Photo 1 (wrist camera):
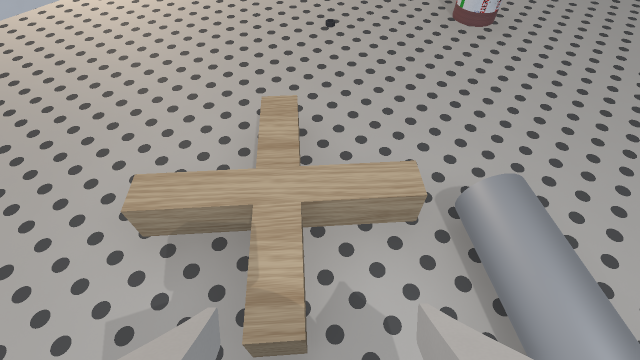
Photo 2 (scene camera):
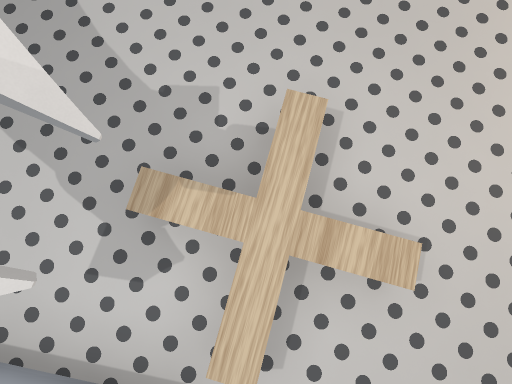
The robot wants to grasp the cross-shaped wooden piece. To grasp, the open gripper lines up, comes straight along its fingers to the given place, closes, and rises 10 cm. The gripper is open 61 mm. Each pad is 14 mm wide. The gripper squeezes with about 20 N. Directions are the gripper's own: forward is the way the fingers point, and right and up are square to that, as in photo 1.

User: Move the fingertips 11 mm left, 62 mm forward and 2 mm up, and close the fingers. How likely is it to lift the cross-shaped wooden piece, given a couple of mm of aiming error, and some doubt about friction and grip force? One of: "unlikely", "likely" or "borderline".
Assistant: borderline
